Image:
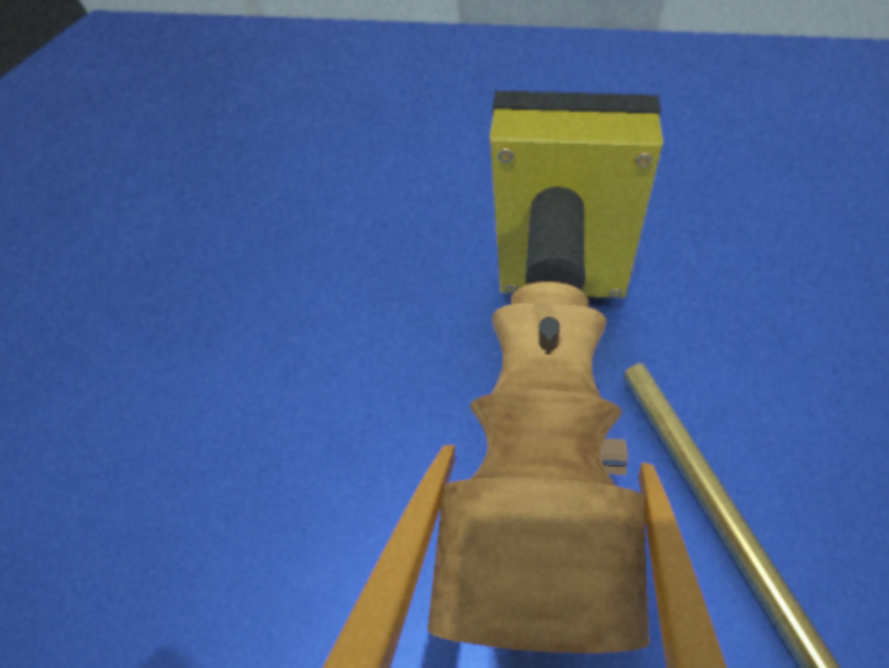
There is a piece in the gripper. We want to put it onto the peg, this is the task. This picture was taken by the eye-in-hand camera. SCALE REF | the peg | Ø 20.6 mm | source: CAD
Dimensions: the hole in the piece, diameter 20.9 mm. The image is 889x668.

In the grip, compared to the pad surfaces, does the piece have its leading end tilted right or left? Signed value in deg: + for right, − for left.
-3
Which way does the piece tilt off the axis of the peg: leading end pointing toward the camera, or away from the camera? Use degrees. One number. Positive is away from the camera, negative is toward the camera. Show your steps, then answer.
If it were straight, the piece would be seen about 50° from end-on
It's seen about 62° from end-on
Its tail end leans 62 - 50 = 12° away from the camera, so its leading end points toward the camera
=> -12
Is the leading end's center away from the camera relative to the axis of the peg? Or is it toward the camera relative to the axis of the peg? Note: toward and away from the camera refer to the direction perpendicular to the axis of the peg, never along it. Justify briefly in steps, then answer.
Leading end at [549, 301], peg at [555, 279]
Gap along the axis ≈ 11.7 mm
Pushed straight on, it lands at [550, 274]
Its miss has a component of 4.9 px toward the camera
Scale that way ≈ 2.02 px/mm
Offset = 4.9 / 2.02 = 2.4 mm
=> toward
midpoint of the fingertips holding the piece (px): [546, 461]
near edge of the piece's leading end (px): [550, 281]
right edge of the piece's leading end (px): [587, 302]
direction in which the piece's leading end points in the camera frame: [0.05, -0.92, 0.40]
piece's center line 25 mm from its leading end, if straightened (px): [546, 365]
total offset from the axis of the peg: 2.9 mm
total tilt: 12°
